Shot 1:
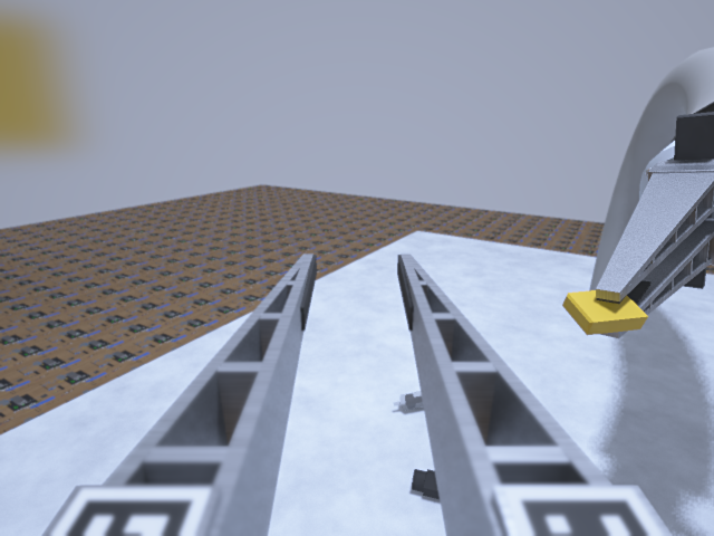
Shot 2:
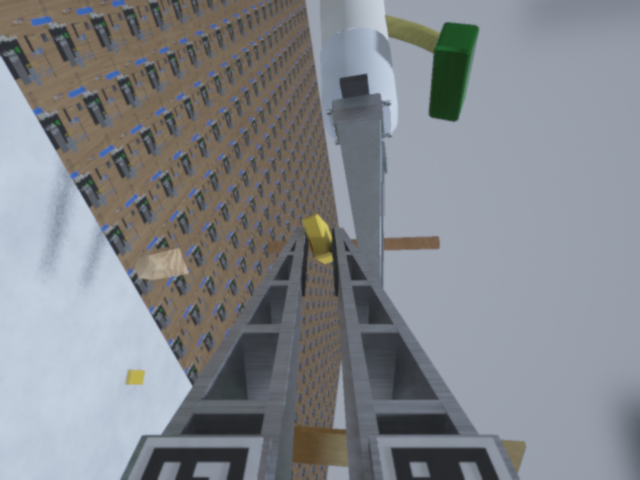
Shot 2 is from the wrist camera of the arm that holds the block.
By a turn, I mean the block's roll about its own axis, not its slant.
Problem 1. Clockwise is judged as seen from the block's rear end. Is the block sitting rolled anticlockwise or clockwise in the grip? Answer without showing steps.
Anticlockwise

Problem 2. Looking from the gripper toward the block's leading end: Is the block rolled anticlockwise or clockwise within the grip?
Anticlockwise

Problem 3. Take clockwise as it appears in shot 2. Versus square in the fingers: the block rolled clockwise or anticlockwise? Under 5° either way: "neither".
Anticlockwise

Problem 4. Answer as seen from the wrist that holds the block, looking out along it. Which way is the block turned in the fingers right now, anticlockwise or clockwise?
Anticlockwise

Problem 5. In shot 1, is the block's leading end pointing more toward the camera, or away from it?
Toward
